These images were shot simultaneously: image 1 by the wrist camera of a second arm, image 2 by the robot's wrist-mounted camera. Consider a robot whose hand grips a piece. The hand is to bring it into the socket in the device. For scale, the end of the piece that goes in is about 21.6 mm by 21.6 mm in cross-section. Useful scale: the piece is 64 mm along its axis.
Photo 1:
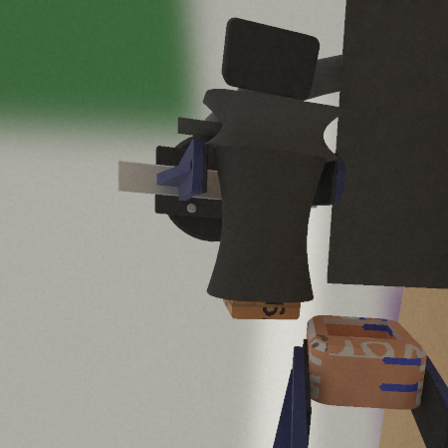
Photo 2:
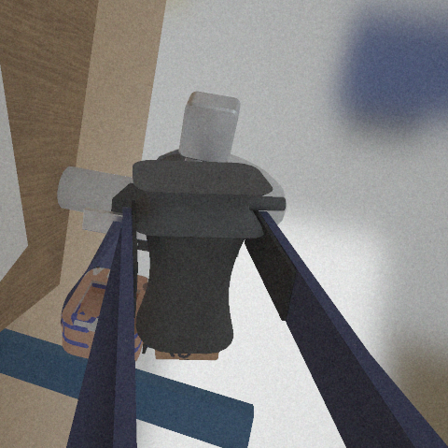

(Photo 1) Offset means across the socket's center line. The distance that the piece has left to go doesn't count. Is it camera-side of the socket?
No.

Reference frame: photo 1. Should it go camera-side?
Yes.

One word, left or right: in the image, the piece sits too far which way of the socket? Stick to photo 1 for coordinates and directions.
left
